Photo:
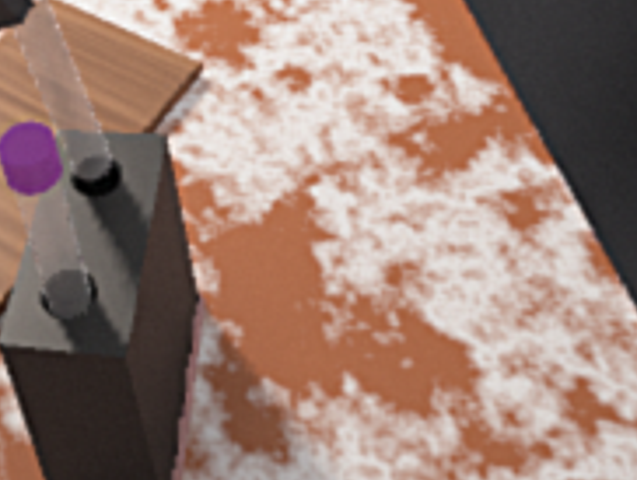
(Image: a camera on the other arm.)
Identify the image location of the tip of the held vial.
(93, 165)

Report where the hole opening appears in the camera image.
(96, 176)

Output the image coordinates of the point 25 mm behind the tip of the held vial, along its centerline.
(64, 96)

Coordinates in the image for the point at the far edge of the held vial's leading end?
(90, 152)

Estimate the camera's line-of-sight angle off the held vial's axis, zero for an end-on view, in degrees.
47.2

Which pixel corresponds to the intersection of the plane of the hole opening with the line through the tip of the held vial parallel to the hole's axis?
(96, 177)

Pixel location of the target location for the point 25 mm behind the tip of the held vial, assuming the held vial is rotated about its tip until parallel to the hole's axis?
(76, 97)

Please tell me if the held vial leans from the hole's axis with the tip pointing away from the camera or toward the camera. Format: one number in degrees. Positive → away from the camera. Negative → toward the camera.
-3.9

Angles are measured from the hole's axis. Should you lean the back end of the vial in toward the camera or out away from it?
toward

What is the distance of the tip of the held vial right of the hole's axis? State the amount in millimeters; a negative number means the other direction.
-0.3

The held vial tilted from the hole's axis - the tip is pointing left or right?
right

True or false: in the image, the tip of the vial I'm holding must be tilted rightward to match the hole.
False
